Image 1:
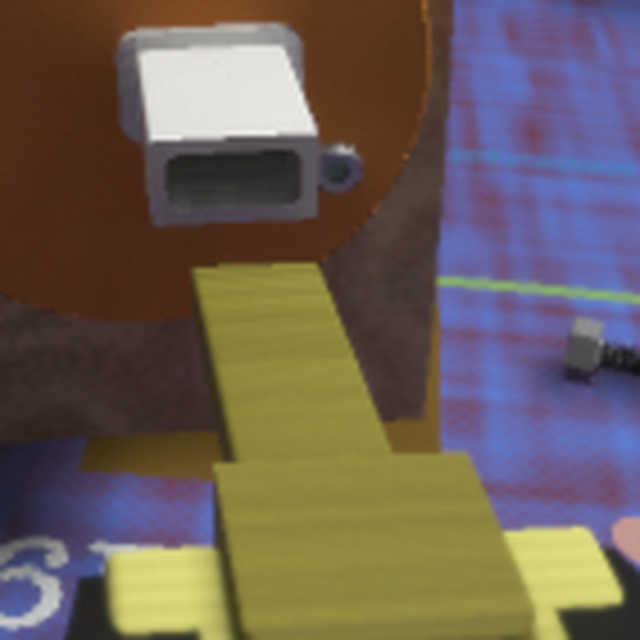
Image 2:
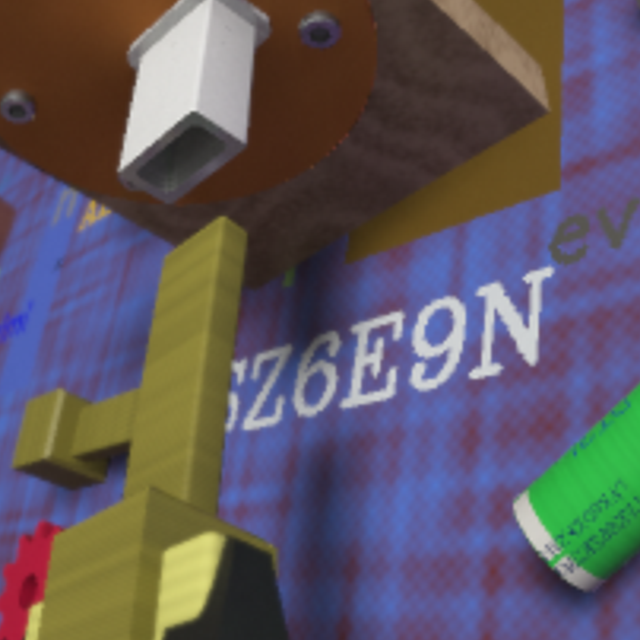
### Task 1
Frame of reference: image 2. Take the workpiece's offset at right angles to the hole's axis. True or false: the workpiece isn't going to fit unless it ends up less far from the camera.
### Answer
True
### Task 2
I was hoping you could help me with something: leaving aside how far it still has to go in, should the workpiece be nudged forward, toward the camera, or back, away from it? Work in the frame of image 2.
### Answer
forward
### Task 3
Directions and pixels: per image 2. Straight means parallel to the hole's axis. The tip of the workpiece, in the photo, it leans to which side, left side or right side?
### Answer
right
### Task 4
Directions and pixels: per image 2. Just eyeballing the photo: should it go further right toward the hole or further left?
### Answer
It should go further left.
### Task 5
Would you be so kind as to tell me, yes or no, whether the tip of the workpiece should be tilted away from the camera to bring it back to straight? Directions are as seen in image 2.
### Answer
No
